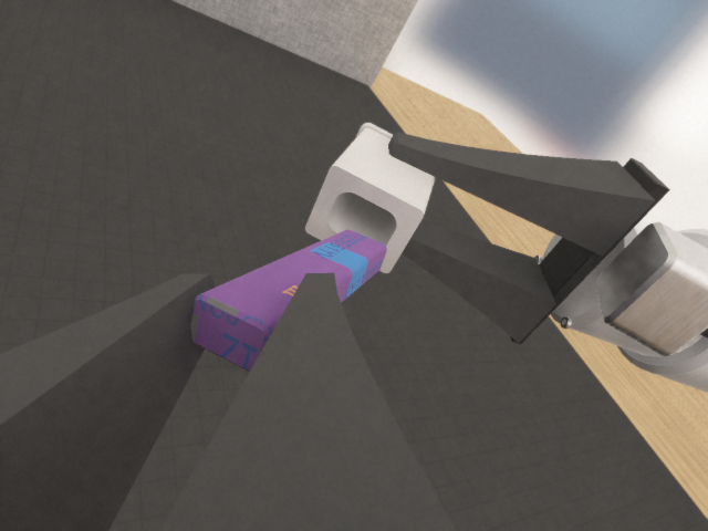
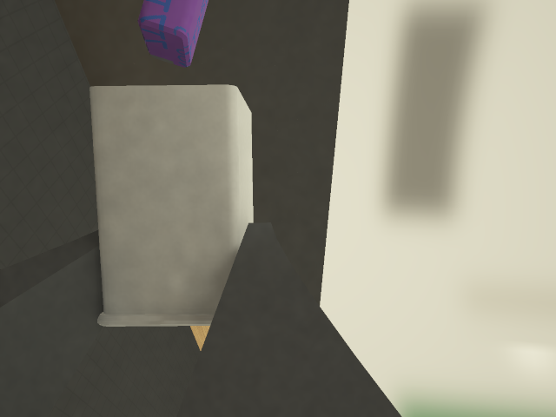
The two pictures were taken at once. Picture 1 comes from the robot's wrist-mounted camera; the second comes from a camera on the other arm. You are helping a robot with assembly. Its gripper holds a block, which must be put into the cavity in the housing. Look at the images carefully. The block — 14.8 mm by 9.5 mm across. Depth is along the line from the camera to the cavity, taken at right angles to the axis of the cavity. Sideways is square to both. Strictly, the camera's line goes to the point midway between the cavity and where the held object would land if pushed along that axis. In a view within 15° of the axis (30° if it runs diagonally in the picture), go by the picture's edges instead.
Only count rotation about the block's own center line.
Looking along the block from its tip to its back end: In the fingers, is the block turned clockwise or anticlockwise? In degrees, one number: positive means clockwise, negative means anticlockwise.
-20
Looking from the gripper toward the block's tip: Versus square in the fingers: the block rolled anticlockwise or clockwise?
clockwise
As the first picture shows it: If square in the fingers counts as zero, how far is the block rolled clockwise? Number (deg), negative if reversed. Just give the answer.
20
